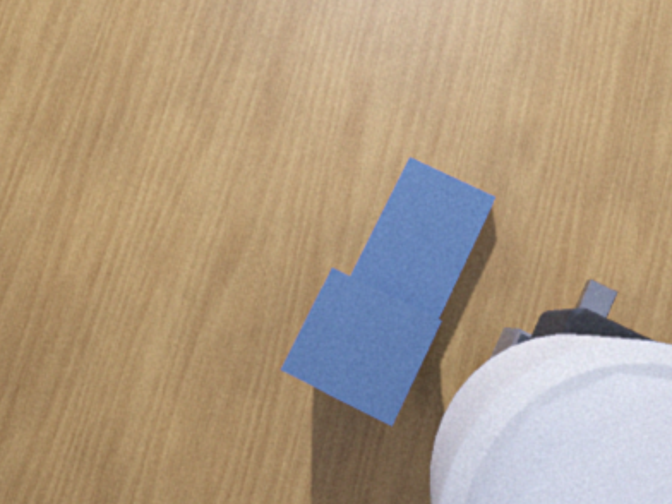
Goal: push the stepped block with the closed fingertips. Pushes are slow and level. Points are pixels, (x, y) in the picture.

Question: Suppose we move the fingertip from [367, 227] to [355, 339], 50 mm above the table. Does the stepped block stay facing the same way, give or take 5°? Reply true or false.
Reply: false
